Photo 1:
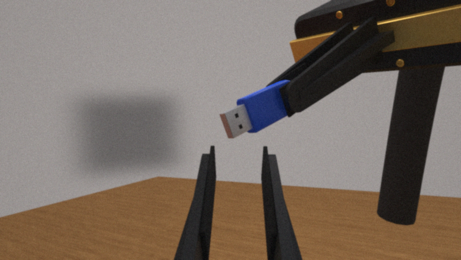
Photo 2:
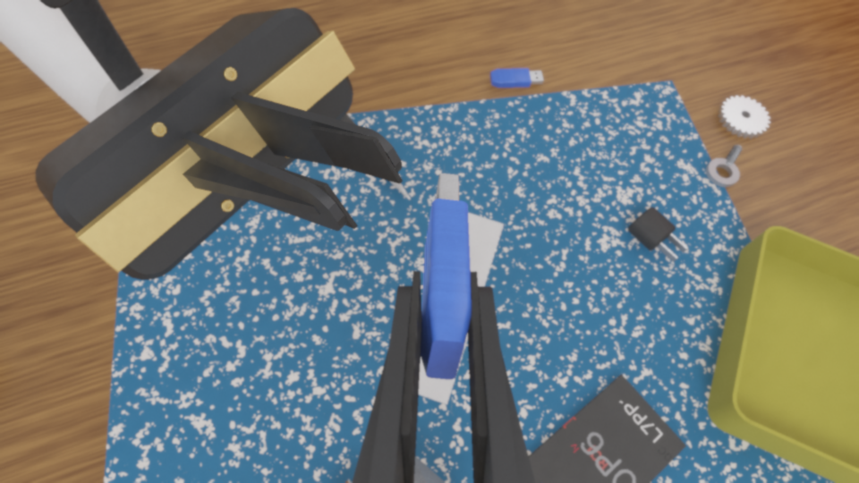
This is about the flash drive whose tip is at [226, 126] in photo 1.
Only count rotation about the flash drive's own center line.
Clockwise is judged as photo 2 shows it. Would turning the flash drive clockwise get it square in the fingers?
no
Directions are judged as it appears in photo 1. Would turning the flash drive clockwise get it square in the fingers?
yes
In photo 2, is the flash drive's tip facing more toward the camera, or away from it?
away
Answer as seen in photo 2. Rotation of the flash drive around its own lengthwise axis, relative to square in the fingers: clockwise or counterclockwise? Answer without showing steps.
clockwise
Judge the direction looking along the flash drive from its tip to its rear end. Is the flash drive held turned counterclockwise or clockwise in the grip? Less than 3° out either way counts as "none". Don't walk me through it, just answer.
counterclockwise
